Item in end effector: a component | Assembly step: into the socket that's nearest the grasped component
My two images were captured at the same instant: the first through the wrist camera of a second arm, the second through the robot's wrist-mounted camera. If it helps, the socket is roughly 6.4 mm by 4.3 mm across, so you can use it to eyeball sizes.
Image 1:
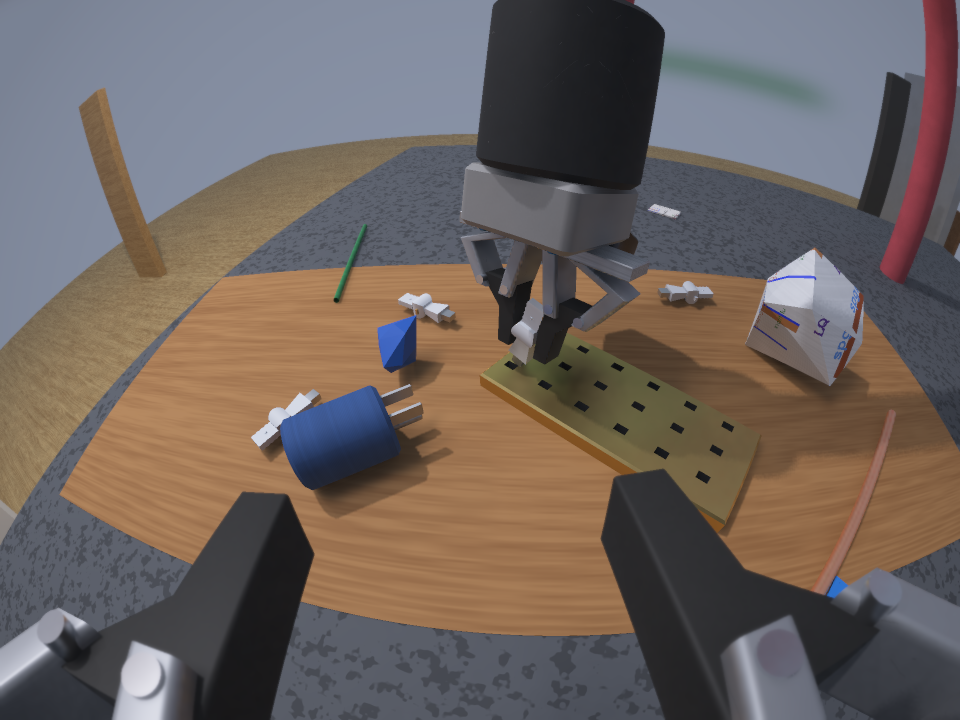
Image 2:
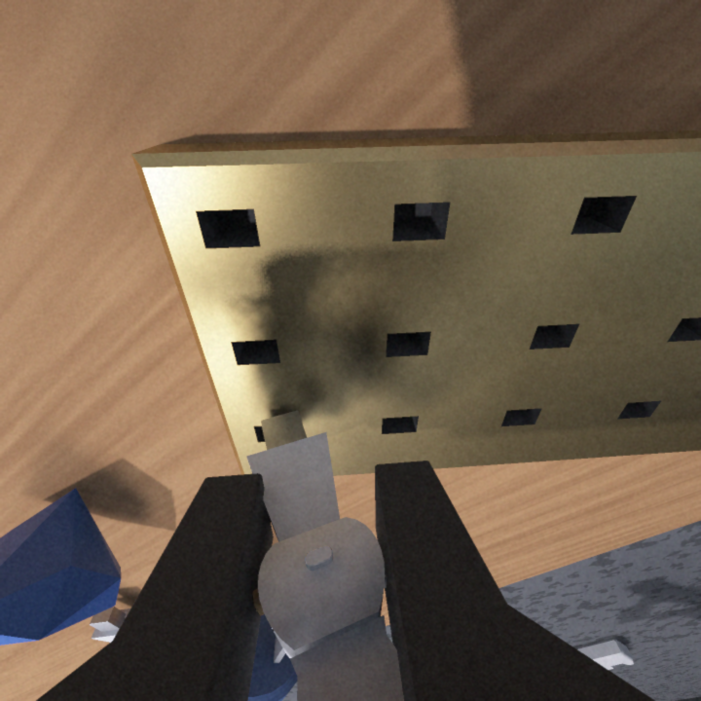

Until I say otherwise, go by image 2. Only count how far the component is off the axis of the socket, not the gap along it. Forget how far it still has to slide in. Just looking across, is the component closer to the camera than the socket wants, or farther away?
closer
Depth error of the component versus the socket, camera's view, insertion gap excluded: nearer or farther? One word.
nearer
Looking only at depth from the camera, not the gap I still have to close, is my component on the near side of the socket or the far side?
It's on the near side.
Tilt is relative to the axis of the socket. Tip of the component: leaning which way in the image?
Left
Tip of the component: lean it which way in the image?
Right
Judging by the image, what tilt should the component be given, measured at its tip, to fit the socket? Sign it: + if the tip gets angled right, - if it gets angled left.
16°
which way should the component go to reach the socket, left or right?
left
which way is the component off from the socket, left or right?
right
